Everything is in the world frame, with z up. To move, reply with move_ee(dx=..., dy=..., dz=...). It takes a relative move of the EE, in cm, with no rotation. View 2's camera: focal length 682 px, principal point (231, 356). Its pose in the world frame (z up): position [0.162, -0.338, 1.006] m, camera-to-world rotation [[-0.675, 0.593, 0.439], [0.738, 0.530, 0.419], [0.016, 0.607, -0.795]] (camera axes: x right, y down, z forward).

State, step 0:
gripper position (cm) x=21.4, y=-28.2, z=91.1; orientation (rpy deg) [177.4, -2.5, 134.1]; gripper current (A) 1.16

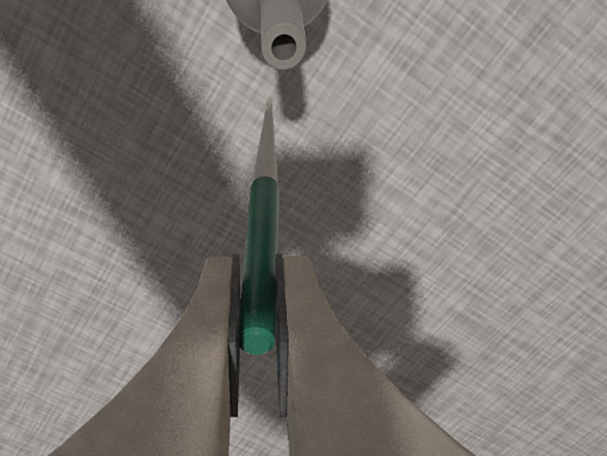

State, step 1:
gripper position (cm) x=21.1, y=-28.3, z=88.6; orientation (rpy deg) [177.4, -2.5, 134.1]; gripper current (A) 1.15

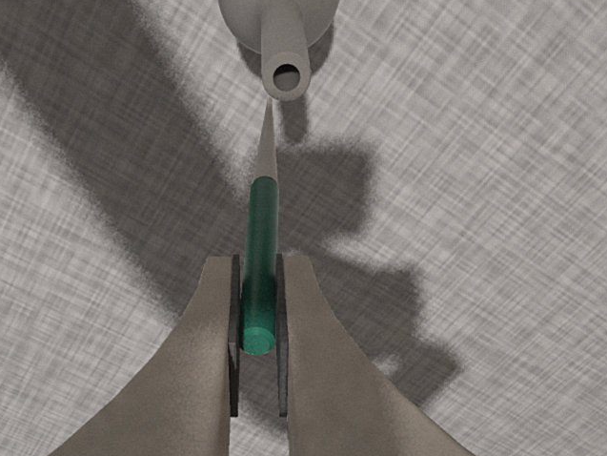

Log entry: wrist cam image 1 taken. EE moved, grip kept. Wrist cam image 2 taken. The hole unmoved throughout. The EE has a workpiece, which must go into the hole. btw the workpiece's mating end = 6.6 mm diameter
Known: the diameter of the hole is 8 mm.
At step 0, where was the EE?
x=21.4, y=-28.2, z=91.1

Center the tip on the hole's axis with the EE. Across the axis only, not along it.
move_ee(dx=-0.8, dy=-0.1, dz=0.1)
